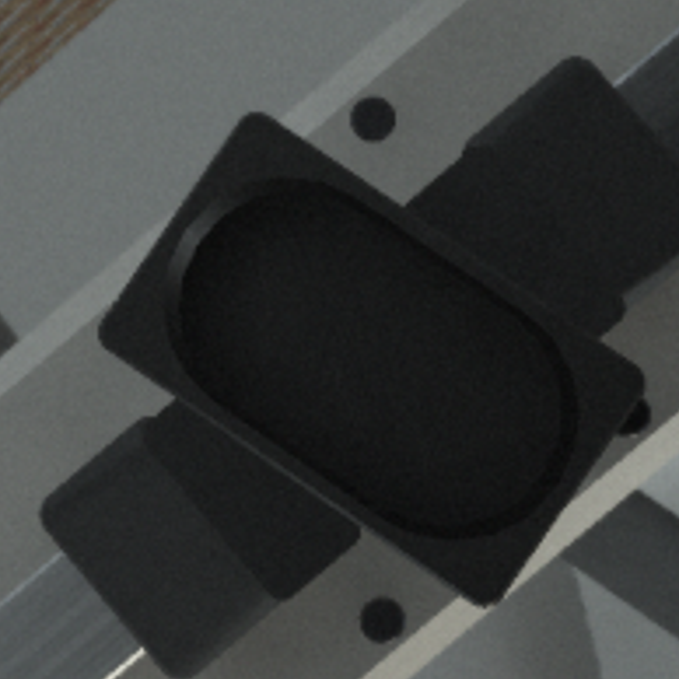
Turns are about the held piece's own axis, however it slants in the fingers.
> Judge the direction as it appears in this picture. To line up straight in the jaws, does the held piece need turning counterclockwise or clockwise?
Clockwise
